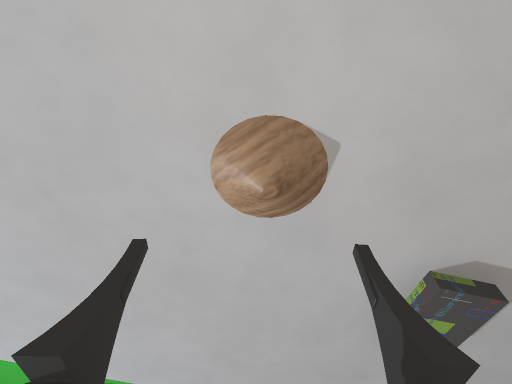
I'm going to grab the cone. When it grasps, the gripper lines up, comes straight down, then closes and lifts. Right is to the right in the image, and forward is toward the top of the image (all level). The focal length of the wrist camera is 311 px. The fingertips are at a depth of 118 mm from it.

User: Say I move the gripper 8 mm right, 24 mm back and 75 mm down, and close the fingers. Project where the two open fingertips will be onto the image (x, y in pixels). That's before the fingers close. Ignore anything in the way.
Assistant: [203, 186] and [329, 190]

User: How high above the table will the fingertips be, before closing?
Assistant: 17 mm

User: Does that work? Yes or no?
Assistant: No
